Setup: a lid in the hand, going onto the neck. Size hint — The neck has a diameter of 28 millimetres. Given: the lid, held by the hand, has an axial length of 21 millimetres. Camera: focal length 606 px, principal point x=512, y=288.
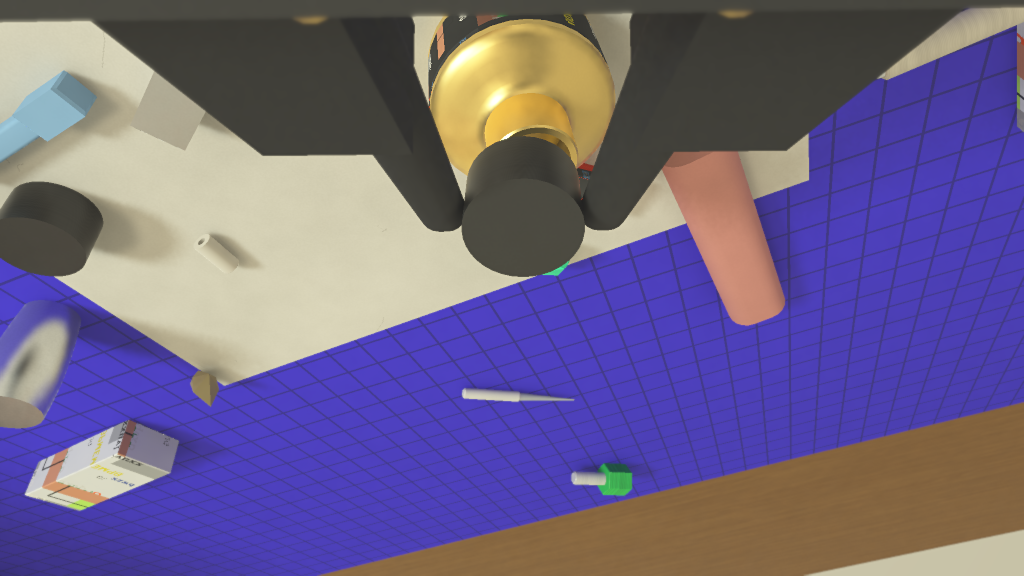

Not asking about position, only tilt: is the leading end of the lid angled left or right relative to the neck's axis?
right
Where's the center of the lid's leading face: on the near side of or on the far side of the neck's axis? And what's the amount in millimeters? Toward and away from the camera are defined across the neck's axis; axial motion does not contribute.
near side, 3 mm
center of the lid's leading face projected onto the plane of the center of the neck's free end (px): x=517, y=159
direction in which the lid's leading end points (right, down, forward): [0.01, -0.68, 0.73]
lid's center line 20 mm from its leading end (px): x=523, y=228
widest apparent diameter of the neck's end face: 87 px
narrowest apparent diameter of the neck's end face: 69 px
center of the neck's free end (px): x=534, y=164
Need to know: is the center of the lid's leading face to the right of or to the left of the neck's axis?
left
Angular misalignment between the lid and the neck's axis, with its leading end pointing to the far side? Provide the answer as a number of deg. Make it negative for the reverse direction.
7.2
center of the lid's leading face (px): x=522, y=186
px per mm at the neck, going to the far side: 2.6
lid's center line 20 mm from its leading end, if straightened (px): x=531, y=233
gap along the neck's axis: 13 mm
